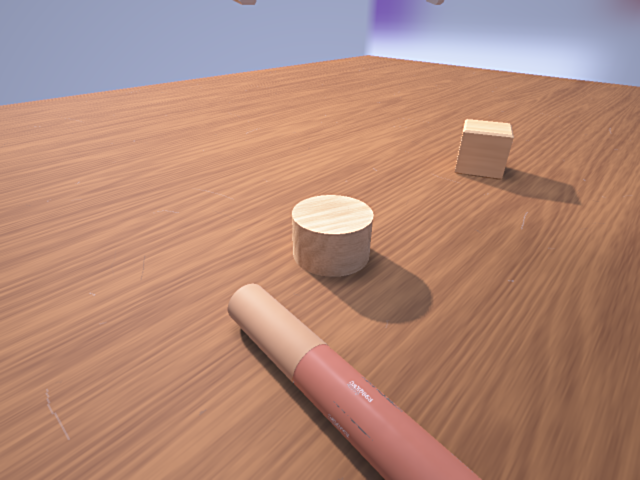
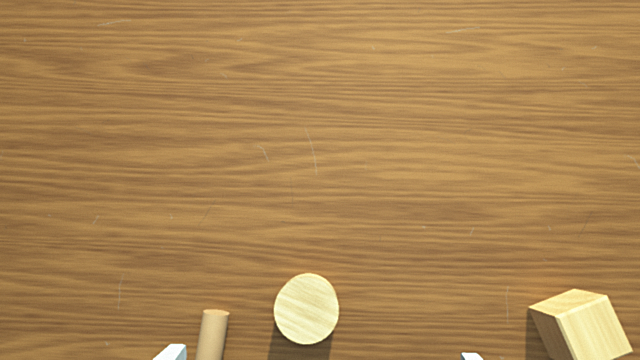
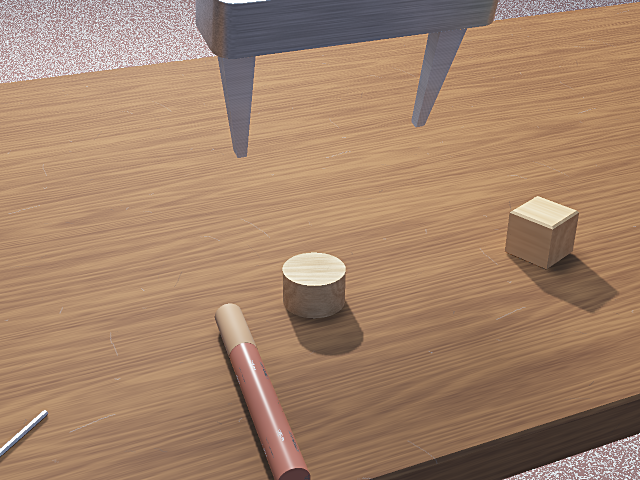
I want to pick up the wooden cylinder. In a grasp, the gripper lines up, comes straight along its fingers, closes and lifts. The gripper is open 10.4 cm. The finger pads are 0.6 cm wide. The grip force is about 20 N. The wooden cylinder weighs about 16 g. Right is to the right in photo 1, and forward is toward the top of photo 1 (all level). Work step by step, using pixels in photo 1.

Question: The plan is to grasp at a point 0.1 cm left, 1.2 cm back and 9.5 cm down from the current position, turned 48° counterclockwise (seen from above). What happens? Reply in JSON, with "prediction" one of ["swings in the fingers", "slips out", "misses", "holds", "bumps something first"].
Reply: Open fingertips: [333, 191] and [371, 315]
Their height above the table: 1.3 cm
Way in: clear.
The fingers overlap it by 1.2 cm from their tips.
Width at the pads: 3.6 cm
Once gripped, the pads press on it about 15° from head-on.
Weight: about 16 g
Center of mass: [331, 233]
The pads can hold that.
Answer: {"prediction": "holds"}
